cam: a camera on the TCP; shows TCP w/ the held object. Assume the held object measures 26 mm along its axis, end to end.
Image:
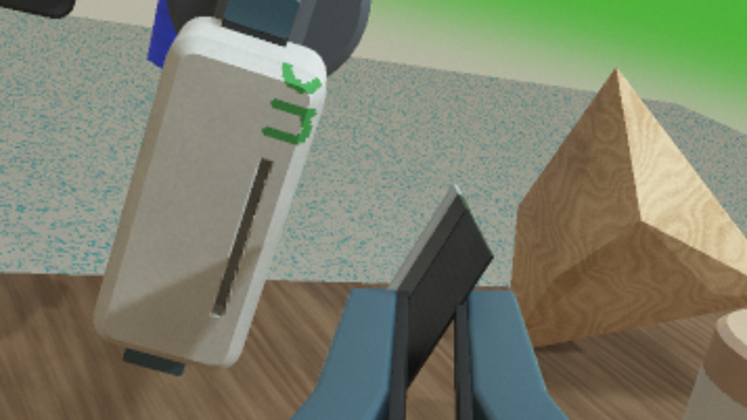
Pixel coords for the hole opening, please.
(240, 240)
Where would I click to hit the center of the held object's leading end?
(408, 258)
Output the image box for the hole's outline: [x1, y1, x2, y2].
[211, 159, 271, 317]
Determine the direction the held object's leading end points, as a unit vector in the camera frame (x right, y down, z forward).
[-0.14, -0.35, 0.93]
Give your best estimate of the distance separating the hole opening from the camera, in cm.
18.1 cm
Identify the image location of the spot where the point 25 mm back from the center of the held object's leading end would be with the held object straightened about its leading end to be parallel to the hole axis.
(419, 336)
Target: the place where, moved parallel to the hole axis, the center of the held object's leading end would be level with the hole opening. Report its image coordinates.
(405, 232)
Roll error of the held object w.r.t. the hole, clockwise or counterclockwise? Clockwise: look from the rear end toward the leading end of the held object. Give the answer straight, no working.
clockwise
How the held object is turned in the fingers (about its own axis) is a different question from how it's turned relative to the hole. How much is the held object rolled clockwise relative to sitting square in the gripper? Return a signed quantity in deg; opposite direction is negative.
31
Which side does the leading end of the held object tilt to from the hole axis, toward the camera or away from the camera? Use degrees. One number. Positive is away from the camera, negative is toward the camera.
0
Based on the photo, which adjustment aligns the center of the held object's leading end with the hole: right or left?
left
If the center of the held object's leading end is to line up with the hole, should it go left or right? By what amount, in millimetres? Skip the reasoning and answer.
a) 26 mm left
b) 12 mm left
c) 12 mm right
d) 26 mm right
a
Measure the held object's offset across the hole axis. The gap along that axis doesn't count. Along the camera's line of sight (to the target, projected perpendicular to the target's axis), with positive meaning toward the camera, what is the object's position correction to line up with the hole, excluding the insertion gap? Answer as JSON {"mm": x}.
{"mm": -2}
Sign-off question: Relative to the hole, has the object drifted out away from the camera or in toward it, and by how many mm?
In toward the camera, 2 mm
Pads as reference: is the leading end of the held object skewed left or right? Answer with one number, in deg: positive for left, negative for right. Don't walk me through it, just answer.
10
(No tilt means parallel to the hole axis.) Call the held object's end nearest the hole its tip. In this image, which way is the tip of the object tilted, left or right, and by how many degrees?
Left, 5 degrees
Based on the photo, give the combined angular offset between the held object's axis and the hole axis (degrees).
5°
